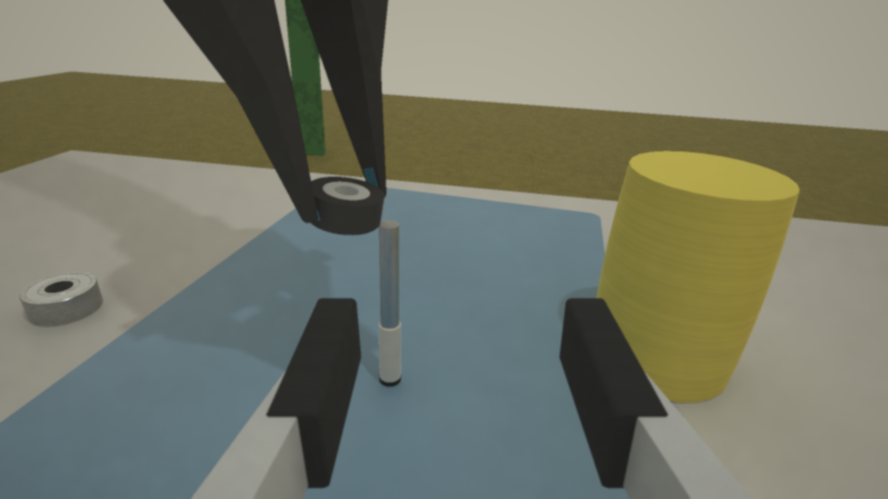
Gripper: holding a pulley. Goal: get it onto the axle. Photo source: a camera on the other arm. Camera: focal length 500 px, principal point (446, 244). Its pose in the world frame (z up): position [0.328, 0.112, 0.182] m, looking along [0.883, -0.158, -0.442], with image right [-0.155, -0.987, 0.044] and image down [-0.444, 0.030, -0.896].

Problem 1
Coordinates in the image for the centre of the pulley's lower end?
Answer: (343, 219)
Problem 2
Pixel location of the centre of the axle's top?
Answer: (389, 224)
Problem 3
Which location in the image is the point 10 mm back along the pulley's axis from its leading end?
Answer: (345, 198)
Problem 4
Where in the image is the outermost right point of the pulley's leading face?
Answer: (380, 223)
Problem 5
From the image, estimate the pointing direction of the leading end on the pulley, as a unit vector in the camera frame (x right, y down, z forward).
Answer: [-0.19, 0.88, 0.44]
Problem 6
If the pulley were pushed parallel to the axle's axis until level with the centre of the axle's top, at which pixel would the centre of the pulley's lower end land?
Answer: (343, 226)
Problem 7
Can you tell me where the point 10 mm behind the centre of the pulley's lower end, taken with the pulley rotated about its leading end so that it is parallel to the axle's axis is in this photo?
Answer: (342, 197)
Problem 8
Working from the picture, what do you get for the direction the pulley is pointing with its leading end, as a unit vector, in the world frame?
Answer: [0.03, 0.15, -0.99]
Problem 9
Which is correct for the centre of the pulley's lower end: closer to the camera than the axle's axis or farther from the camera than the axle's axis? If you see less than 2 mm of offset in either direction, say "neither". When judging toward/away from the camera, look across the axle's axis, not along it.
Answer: neither
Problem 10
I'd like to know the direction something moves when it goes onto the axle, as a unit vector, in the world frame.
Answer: [0.00, 0.00, -1.00]
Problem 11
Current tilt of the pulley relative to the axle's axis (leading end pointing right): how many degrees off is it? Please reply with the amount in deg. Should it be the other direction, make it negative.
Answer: -9
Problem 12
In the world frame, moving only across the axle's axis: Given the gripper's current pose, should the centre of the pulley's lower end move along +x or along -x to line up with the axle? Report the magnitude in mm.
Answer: +x, 0.8 mm
